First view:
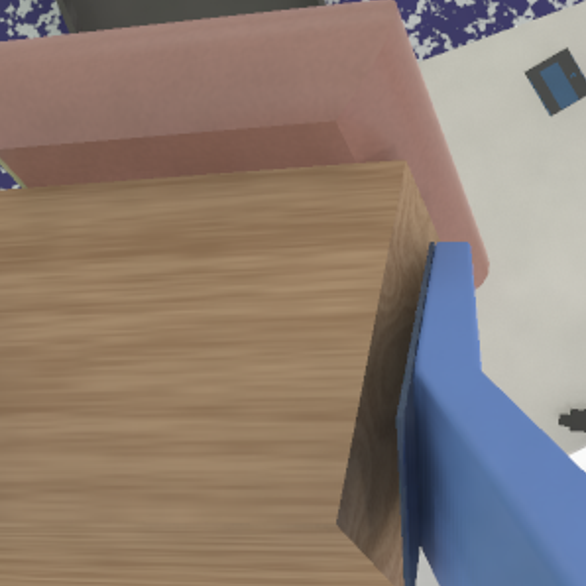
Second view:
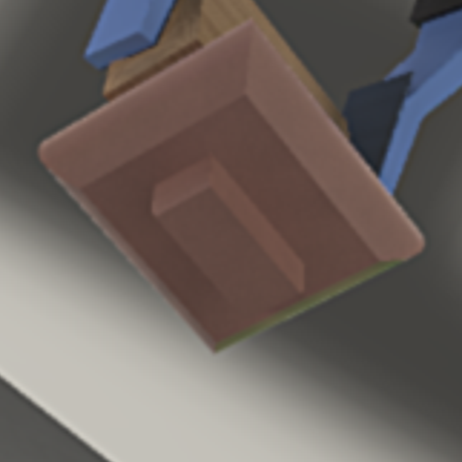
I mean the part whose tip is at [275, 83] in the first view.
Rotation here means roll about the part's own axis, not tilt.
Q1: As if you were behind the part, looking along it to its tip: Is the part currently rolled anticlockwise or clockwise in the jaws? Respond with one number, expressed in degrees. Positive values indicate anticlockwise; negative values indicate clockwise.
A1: 11

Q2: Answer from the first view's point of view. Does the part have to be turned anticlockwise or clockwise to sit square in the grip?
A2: Clockwise

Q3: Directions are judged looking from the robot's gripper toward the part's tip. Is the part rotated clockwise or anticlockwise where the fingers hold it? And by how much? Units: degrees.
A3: 11° anticlockwise
